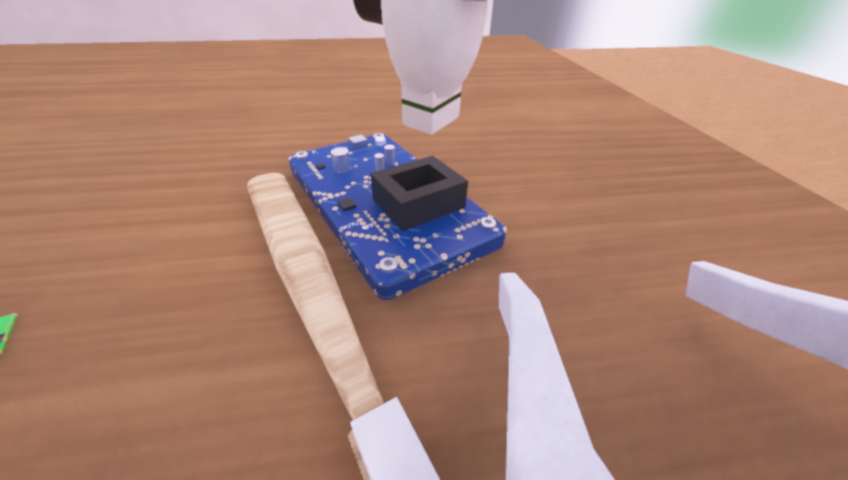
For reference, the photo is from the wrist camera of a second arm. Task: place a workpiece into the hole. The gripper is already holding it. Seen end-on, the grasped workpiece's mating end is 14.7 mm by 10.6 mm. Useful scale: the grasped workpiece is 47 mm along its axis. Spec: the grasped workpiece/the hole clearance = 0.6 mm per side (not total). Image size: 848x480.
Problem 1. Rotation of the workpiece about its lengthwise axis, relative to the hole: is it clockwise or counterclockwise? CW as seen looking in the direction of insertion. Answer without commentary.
Counterclockwise

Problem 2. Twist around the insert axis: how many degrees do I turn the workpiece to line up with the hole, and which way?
22.1°, clockwise

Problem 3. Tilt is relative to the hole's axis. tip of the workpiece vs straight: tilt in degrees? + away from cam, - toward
+4.0°

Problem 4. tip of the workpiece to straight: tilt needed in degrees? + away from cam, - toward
-4.0°
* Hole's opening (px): [418, 176]
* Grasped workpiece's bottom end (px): [431, 121]
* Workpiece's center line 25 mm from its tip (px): [434, 27]
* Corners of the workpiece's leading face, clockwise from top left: [403, 124], [430, 109], [457, 117], [431, 134]
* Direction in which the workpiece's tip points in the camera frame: [-0.02, 0.72, 0.70]
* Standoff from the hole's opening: 0.019 m
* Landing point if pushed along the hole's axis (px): [429, 175]
